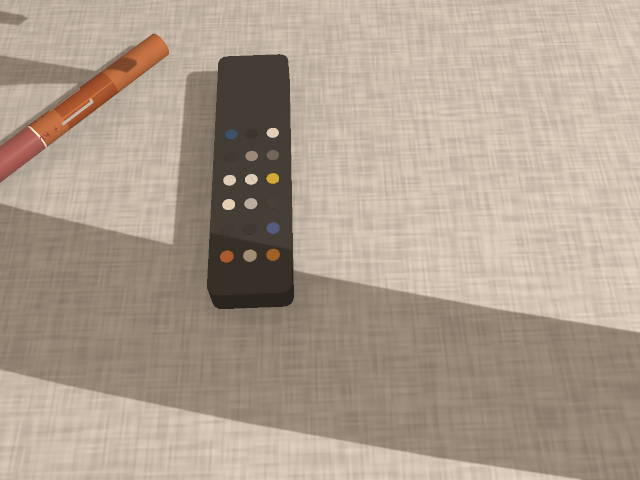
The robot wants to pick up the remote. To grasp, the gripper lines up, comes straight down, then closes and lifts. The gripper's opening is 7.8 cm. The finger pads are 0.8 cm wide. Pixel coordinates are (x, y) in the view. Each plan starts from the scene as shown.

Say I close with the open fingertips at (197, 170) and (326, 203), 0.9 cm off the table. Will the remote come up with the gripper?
Yes

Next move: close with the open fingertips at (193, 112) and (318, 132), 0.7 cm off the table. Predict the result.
It's held firmly, and lifts cleanly.

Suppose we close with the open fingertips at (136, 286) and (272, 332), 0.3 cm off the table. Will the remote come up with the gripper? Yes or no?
No

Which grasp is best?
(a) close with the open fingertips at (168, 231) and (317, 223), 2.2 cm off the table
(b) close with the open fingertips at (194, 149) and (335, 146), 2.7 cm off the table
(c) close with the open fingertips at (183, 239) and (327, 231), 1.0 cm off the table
(c)

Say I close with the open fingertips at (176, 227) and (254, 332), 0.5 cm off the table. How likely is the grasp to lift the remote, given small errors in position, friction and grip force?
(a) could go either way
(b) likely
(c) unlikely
c

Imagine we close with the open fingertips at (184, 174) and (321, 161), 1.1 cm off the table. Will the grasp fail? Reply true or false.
false

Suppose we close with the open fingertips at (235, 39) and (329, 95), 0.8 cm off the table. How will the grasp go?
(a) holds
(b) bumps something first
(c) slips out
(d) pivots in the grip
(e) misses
c

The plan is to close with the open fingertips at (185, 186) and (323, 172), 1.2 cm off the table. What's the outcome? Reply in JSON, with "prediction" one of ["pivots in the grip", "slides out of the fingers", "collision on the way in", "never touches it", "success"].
{"prediction": "success"}

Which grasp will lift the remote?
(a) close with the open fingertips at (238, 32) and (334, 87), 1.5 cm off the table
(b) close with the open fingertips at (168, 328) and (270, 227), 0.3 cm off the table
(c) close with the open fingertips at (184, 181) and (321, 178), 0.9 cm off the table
(c)
